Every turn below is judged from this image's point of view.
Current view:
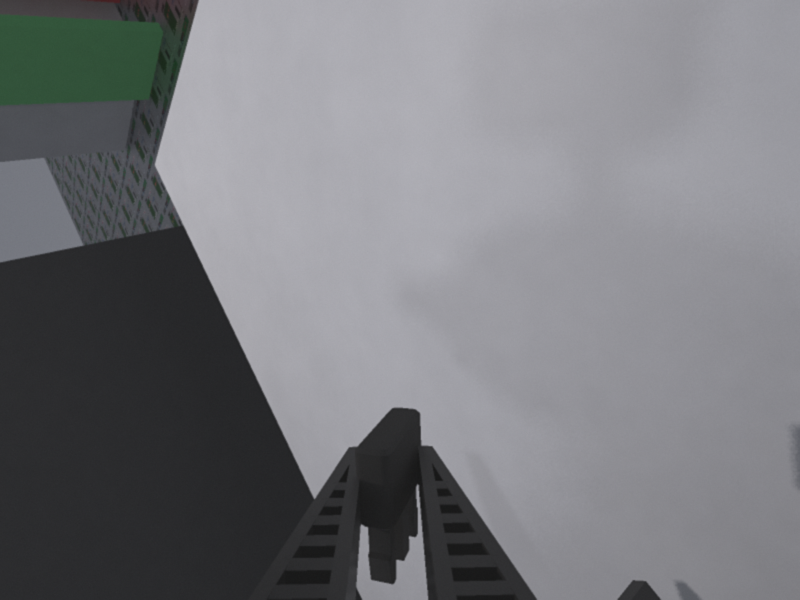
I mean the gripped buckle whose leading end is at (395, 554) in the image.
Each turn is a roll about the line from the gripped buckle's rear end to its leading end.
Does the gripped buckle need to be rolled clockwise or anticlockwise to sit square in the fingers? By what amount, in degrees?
anticlockwise, 19.8°
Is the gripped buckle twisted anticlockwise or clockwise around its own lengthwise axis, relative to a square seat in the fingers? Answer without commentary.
clockwise
